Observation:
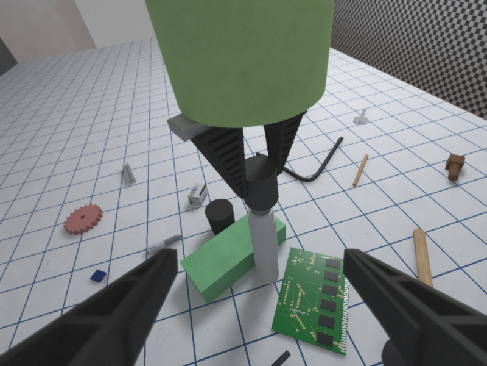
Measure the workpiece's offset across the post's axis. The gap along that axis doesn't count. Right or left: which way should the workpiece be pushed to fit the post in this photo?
It should be pushed to the left.
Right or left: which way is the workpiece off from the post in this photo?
It's off to the right.
